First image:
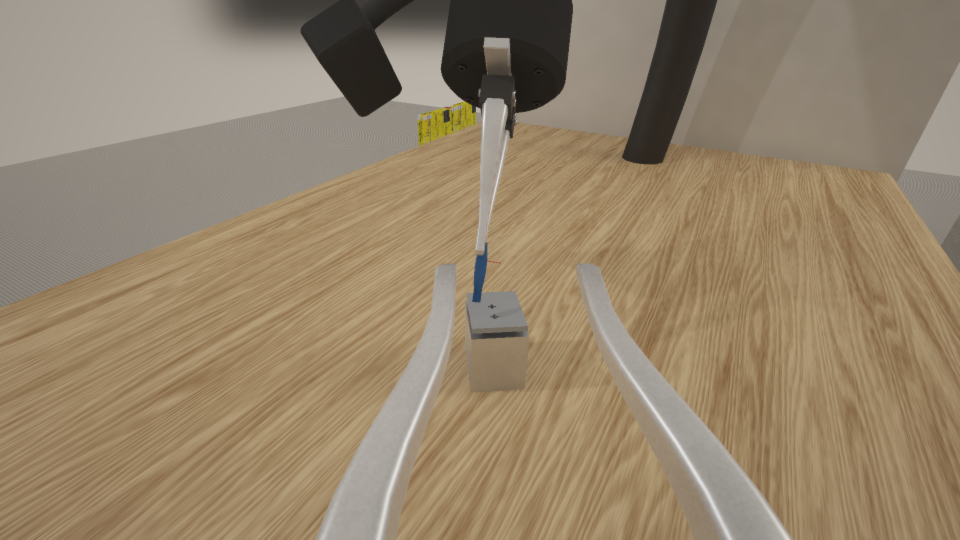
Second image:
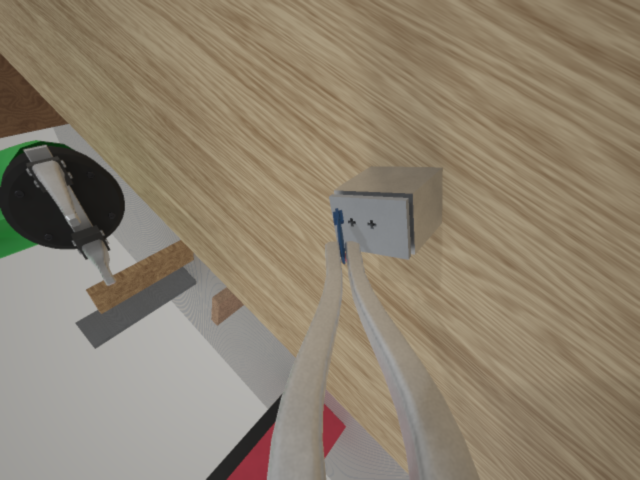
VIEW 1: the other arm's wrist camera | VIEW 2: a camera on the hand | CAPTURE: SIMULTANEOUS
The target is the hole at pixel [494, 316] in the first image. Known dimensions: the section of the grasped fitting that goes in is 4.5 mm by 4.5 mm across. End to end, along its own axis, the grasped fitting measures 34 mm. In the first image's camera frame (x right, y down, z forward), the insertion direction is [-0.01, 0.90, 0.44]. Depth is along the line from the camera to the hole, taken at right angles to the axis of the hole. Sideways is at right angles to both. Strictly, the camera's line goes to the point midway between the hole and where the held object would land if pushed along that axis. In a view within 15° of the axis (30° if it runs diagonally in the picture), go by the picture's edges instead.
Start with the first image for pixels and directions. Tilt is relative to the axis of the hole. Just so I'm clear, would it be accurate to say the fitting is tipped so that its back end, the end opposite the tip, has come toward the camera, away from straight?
No
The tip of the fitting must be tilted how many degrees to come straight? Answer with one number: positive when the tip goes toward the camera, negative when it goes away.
-34°
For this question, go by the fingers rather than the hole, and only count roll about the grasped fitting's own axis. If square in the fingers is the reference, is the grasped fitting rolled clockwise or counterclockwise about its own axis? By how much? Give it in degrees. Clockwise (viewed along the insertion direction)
Can't tell exactly from this view: somewhere between 7° clockwise and 23° counterclockwise. A closer look or another angle would help.
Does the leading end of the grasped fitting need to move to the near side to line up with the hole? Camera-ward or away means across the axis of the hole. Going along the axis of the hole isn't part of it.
no
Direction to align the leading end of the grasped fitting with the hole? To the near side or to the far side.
far side
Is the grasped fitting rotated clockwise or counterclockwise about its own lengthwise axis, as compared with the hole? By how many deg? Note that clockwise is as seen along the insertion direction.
Can't tell exactly from this view: somewhere between 24° clockwise and 6° counterclockwise. A closer look or another angle would help.
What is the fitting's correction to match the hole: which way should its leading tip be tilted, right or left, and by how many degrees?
Right, 6 degrees
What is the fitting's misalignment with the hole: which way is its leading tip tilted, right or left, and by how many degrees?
Left, 6 degrees
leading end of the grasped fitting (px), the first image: [476, 302]
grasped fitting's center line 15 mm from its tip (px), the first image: [479, 275]
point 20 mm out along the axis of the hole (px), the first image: [495, 285]
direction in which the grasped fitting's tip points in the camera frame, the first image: [-0.13, 0.98, -0.13]
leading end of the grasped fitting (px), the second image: [337, 211]
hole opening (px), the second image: [351, 222]
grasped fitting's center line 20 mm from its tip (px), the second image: [340, 237]
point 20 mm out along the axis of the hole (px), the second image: [331, 241]
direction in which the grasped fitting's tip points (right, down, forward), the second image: [0.00, -0.64, 0.77]
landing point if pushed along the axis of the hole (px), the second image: [348, 203]
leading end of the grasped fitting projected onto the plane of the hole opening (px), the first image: [476, 317]
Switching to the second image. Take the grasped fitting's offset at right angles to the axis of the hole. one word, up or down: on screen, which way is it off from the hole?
up
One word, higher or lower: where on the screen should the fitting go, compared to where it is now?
lower
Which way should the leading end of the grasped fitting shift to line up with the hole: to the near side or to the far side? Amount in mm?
6 mm to the far side
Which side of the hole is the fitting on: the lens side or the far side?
the lens side
